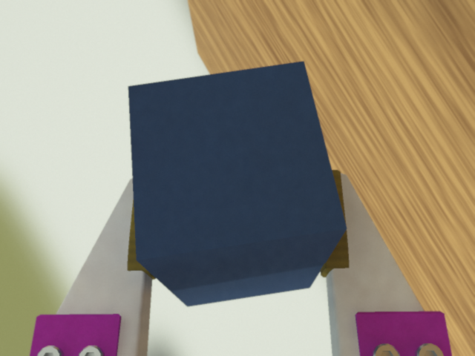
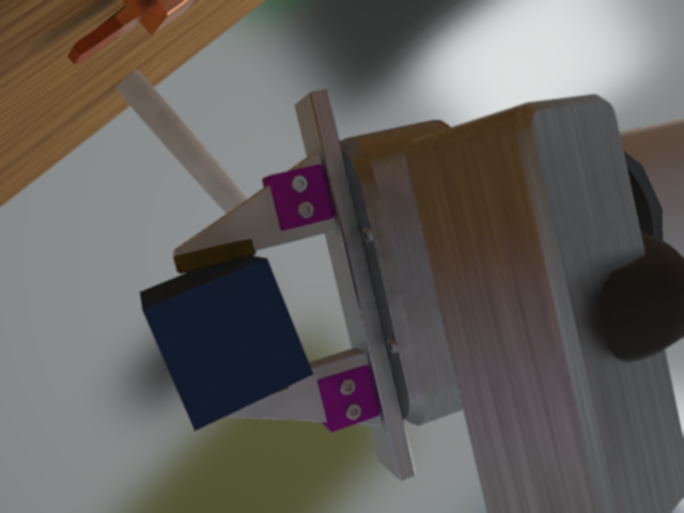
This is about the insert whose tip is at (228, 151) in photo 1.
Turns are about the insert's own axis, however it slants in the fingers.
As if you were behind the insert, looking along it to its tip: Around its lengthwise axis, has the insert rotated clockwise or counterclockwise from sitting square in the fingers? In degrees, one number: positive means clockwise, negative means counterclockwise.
8
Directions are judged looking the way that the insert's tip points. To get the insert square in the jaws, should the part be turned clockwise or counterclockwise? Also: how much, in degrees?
Counterclockwise, 8°
